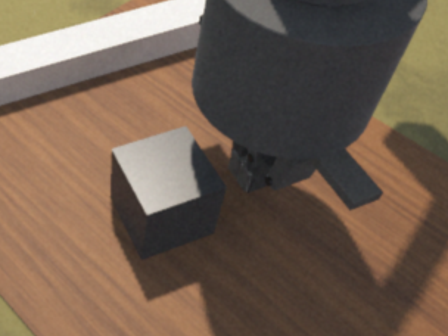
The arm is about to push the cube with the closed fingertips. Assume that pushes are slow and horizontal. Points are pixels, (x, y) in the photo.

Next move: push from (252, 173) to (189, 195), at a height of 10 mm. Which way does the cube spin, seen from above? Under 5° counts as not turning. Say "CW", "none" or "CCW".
none
